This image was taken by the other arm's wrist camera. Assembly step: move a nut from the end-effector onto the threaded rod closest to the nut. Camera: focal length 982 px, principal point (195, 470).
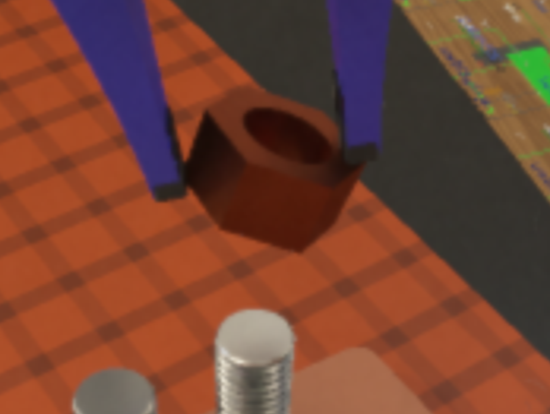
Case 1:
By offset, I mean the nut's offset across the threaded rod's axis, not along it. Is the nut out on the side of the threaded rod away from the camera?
Yes
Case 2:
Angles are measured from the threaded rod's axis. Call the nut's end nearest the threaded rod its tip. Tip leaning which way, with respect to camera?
Toward the camera.
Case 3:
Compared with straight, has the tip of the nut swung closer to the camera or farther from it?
closer
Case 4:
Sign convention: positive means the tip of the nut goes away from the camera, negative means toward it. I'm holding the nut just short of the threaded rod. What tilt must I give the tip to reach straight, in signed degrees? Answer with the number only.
6
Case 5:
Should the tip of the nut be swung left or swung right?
It should be swung right.
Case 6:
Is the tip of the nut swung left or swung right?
It's swung left.
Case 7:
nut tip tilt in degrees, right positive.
-20
